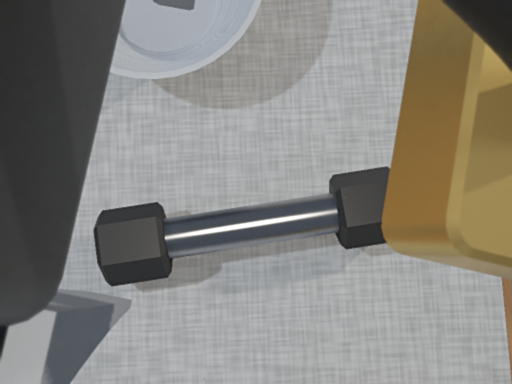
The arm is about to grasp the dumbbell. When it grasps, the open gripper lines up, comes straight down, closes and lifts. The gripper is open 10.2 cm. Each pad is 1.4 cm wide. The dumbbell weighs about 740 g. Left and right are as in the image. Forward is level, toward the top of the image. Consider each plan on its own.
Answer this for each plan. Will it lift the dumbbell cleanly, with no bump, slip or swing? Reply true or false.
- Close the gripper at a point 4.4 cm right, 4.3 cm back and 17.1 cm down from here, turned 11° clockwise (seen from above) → false
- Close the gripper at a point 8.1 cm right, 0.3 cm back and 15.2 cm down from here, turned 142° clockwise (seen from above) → false
